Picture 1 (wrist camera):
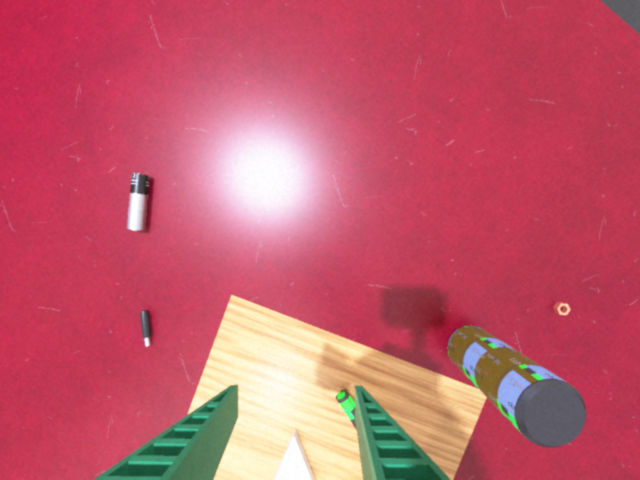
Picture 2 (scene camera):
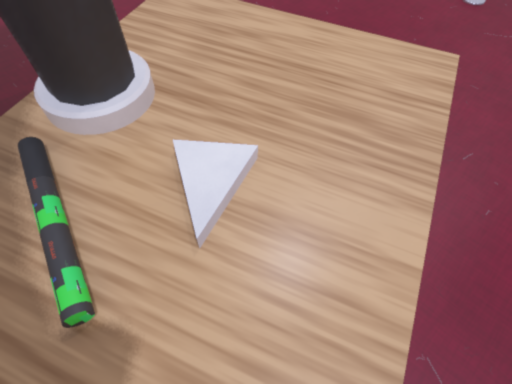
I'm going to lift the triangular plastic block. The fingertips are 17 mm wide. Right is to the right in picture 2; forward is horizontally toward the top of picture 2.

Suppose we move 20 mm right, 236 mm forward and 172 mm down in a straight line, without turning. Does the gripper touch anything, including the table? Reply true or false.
false
